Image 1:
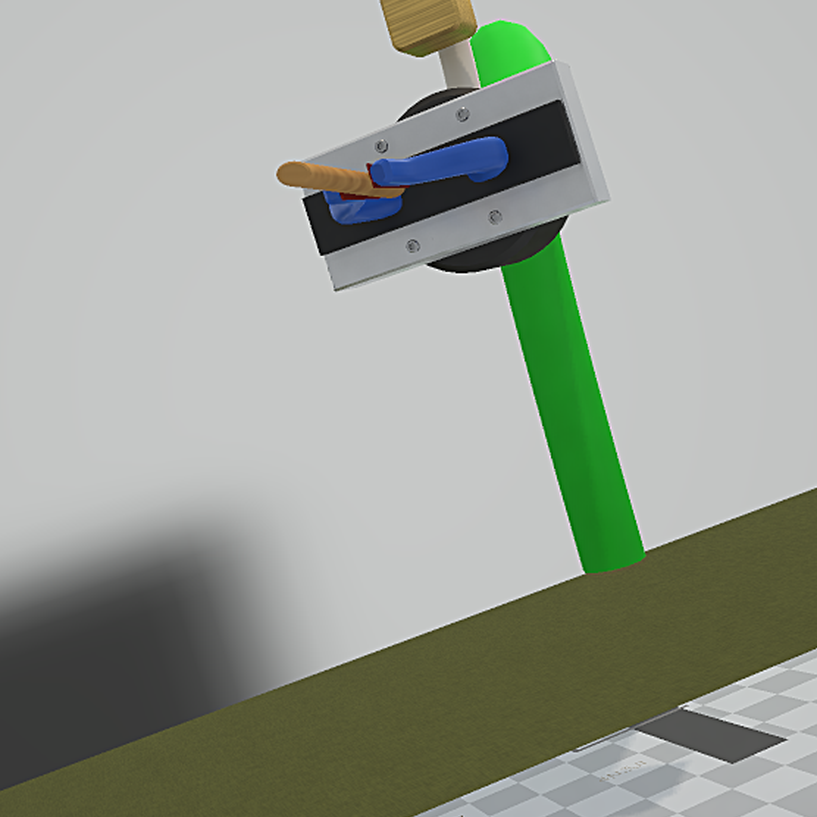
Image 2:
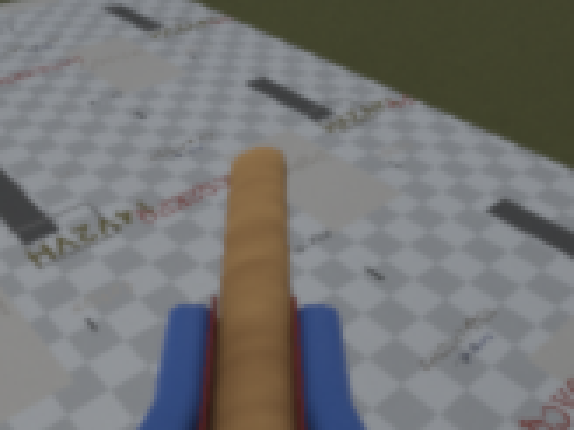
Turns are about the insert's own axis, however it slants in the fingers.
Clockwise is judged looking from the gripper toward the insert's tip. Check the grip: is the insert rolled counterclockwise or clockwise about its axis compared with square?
counterclockwise
